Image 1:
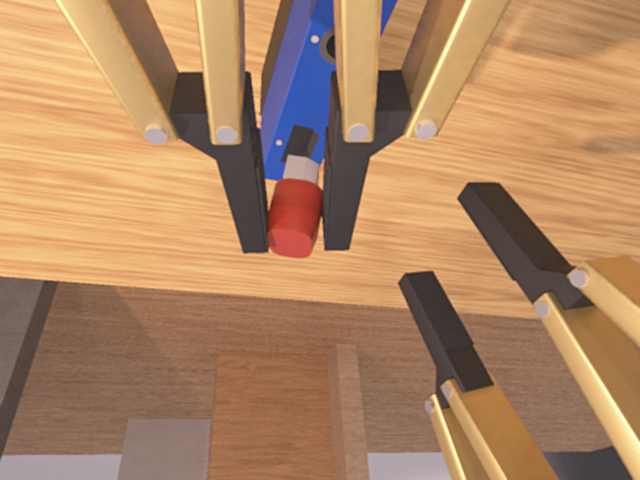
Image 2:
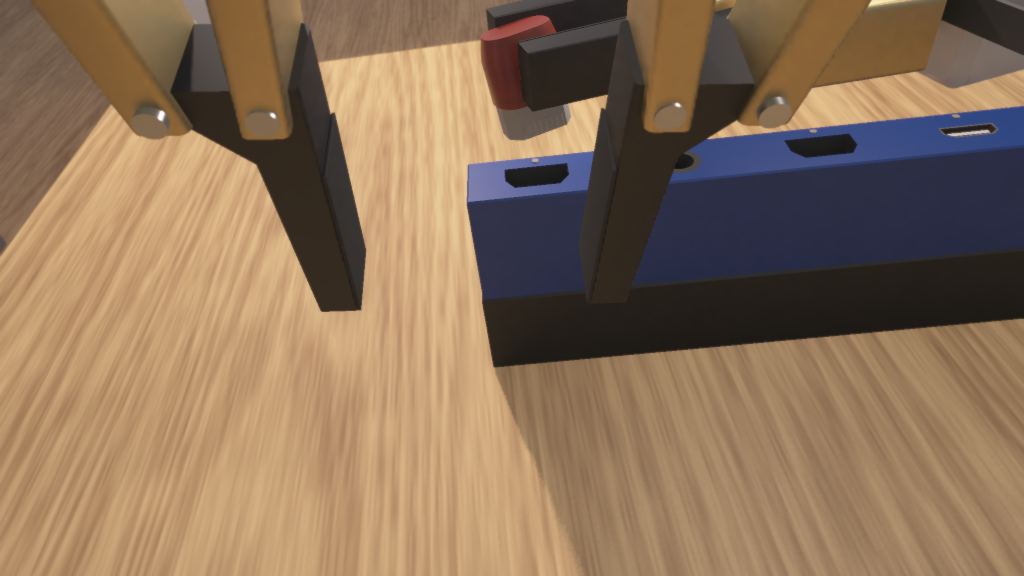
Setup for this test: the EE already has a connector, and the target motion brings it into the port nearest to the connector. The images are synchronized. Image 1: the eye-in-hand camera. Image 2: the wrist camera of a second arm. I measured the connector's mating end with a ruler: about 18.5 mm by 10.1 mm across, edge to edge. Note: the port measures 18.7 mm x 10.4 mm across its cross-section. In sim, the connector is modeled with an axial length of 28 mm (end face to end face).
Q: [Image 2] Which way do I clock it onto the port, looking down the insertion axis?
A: Clockwise

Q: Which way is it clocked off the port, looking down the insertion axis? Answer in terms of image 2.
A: Counterclockwise

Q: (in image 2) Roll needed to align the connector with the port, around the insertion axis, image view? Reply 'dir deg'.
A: cw 17

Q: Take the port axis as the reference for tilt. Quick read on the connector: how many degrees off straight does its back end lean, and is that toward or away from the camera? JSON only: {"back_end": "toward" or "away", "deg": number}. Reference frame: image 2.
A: {"back_end": "away", "deg": 9}

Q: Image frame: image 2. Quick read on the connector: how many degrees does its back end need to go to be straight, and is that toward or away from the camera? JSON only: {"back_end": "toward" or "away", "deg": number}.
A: {"back_end": "toward", "deg": 9}

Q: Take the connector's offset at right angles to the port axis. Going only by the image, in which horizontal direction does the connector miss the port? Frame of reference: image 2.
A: Rightward

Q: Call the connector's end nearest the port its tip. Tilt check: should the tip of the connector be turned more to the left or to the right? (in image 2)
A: left
